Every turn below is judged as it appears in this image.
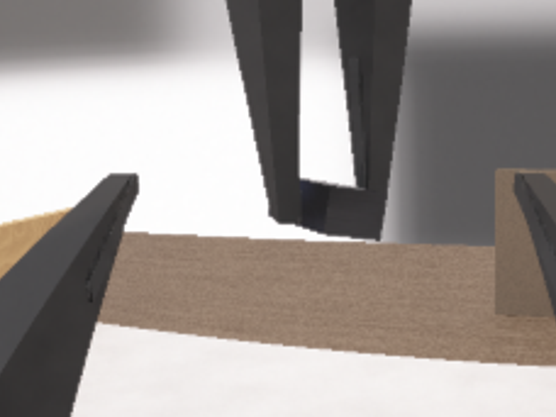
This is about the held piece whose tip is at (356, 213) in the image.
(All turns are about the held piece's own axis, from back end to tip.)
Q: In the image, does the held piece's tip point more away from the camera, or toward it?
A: Toward

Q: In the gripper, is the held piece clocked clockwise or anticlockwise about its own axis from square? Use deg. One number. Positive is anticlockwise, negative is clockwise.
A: -13.1
